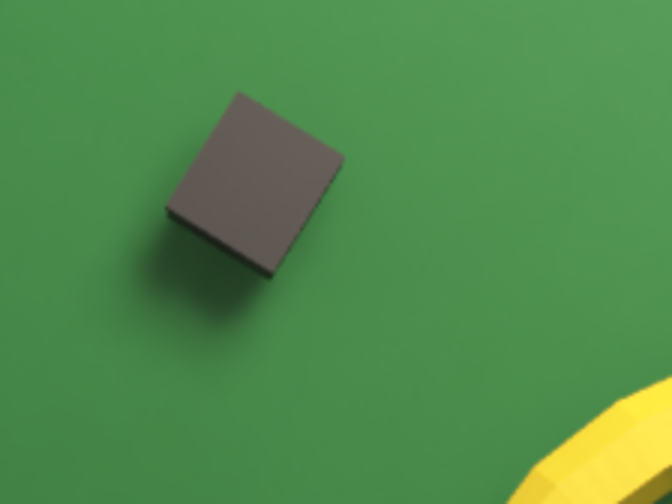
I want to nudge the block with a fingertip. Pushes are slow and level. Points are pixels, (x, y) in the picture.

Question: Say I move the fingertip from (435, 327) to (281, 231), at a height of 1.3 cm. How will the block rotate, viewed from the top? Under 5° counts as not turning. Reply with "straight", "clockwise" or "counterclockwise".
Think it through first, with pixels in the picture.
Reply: In the picture, it goes mostly left.
The center of mass is at (254, 187).
The push's line passes below the center of mass.
Pushing left, below the center of mass, turns it clockwise.
Answer: clockwise
